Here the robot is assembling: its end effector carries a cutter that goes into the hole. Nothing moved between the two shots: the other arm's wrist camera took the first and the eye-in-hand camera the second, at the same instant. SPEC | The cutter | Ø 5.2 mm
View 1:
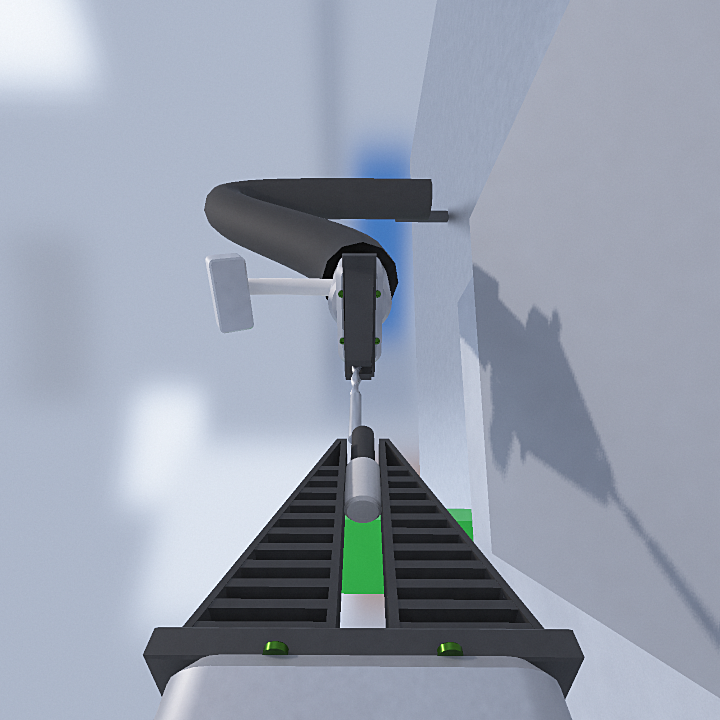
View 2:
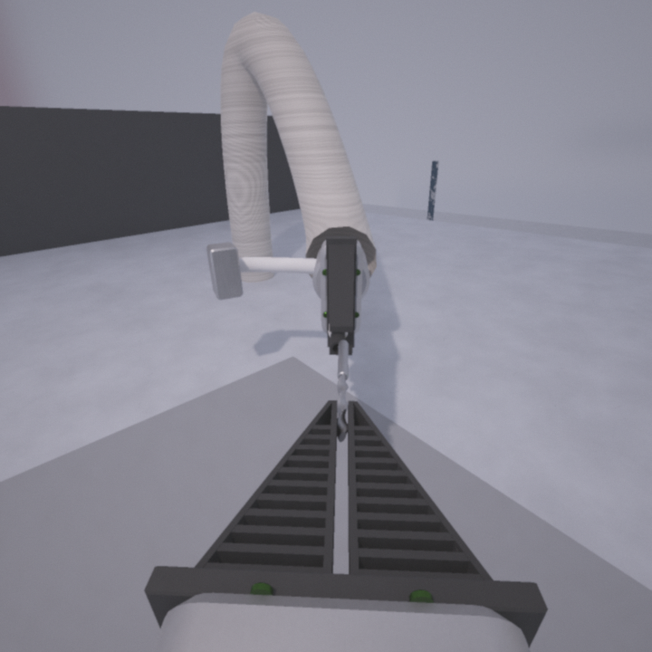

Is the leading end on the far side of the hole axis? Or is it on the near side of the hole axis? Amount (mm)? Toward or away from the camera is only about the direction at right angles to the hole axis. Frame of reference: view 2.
3.2 mm to the near side
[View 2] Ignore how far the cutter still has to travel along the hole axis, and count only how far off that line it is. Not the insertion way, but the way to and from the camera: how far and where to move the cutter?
3.2 mm farther from the camera
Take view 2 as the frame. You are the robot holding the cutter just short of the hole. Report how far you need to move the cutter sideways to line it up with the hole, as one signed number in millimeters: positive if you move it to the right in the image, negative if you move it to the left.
-3.0 mm
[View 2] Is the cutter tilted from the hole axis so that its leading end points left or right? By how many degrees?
1° right
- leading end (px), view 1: (354, 440)
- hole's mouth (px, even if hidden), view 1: (362, 434)
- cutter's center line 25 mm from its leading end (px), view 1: (355, 404)
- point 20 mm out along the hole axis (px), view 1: (362, 405)
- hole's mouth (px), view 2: (337, 348)
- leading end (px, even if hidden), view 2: (343, 343)
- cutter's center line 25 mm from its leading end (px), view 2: (343, 369)
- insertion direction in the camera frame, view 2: [0.04, -0.45, 0.89]
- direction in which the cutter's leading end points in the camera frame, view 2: [0.05, -0.45, 0.89]
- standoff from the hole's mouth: 0.2 mm
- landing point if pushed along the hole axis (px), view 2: (343, 343)
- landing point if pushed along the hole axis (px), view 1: (354, 440)
